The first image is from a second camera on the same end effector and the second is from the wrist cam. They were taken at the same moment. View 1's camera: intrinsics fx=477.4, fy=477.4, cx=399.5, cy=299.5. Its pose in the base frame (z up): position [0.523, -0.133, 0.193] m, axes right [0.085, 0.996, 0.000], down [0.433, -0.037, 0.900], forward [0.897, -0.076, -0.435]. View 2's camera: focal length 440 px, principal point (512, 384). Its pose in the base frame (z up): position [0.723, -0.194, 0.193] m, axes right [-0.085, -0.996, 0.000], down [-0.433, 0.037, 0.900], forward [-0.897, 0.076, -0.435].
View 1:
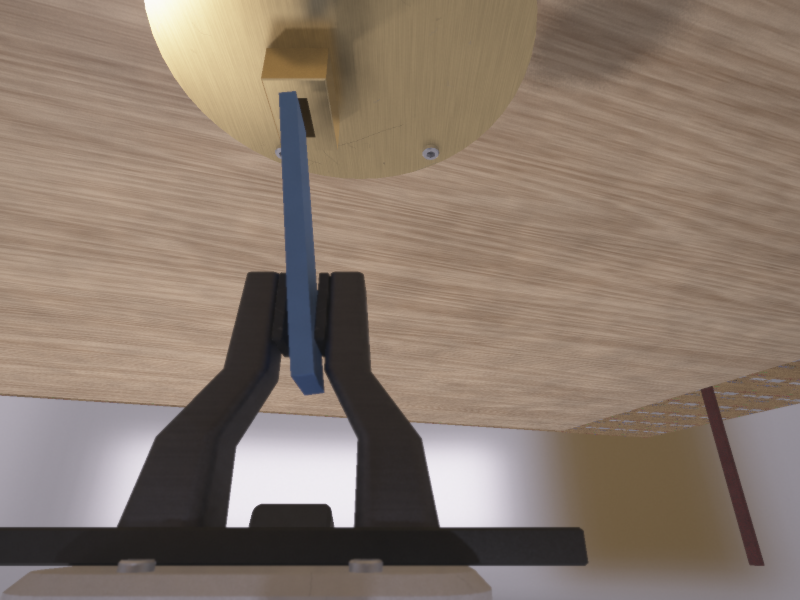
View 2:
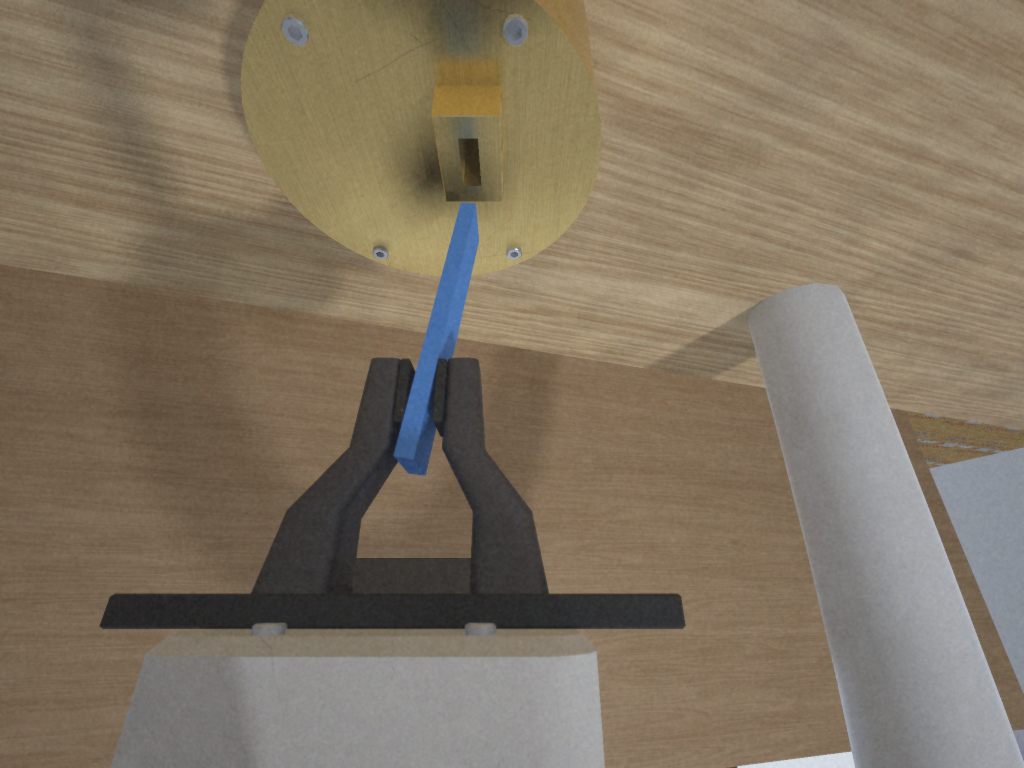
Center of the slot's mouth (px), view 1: (302, 118)
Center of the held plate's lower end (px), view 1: (292, 113)
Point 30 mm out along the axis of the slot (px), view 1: (293, 193)
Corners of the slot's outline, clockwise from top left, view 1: (288, 97), (307, 97), (315, 137), (298, 137)
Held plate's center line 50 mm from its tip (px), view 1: (301, 262)
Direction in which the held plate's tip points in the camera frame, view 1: [-0.14, -0.89, 0.43]
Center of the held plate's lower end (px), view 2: (470, 221)
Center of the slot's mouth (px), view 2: (470, 163)
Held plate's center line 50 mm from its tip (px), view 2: (437, 356)
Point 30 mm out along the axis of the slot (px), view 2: (465, 237)
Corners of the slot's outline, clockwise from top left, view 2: (457, 138), (477, 138), (481, 185), (463, 185)
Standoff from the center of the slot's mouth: 1.1 cm
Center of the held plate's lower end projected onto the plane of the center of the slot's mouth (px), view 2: (471, 196)
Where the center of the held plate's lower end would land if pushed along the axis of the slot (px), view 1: (296, 85)
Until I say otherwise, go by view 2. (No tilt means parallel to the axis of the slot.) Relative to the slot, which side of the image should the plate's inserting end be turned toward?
Left
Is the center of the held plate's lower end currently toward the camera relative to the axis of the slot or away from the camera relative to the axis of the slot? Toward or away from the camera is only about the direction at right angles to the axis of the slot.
Away
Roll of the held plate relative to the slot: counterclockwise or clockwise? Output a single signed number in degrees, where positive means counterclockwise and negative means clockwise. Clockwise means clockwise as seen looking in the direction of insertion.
0
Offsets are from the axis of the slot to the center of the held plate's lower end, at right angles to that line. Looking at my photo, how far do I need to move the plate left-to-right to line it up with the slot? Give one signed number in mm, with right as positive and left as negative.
-1 mm
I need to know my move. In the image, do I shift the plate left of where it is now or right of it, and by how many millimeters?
Left of it, 1 mm
